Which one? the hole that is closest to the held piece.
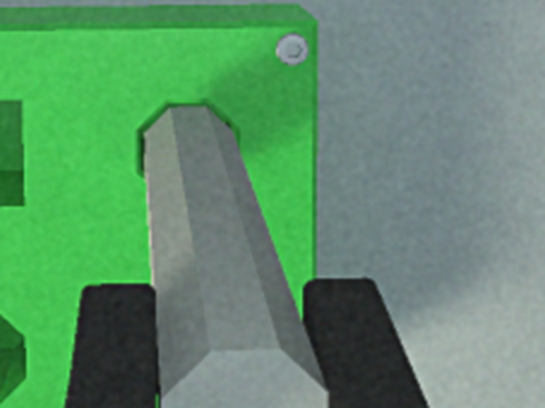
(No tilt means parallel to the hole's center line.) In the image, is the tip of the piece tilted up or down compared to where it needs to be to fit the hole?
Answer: up

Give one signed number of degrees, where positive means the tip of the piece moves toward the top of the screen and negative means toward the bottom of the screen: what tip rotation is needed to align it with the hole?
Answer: -2.5

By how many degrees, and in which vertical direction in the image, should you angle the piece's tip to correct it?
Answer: 2.5° down

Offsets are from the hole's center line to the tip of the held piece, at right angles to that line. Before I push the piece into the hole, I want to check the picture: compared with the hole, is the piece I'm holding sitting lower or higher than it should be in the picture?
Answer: higher
